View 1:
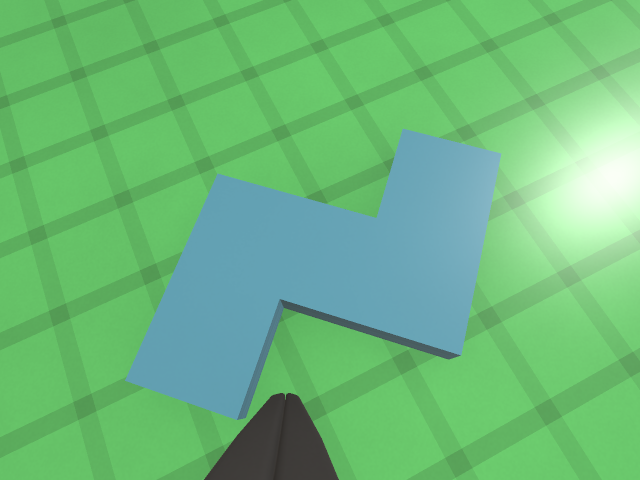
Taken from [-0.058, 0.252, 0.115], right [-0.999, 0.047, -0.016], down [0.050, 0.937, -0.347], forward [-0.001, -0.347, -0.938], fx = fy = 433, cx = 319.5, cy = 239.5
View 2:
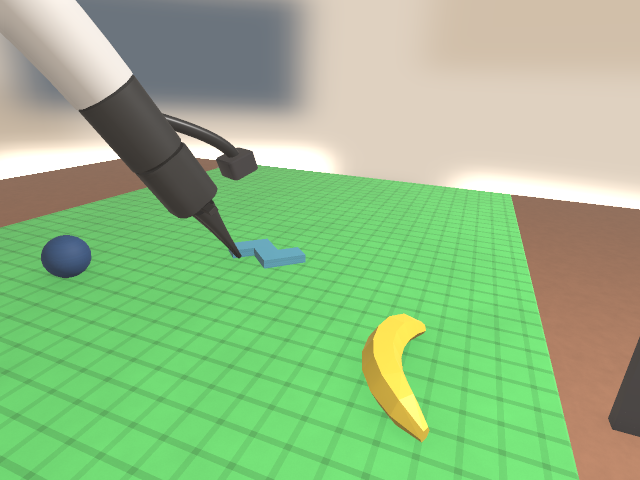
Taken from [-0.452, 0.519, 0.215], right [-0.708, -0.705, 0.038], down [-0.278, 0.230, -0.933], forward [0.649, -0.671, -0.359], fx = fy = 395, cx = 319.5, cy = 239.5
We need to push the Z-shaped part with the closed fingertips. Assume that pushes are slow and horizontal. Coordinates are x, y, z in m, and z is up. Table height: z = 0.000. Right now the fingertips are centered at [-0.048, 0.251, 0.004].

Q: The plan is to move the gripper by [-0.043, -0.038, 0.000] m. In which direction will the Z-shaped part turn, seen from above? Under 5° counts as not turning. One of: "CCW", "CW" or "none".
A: CCW

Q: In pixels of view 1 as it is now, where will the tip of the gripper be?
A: [443, 244]

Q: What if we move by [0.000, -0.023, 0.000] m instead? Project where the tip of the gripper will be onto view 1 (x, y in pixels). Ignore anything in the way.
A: [283, 304]

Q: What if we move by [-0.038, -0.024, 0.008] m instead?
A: [439, 285]

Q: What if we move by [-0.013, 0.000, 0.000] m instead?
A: [341, 398]

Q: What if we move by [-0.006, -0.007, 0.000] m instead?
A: [311, 370]
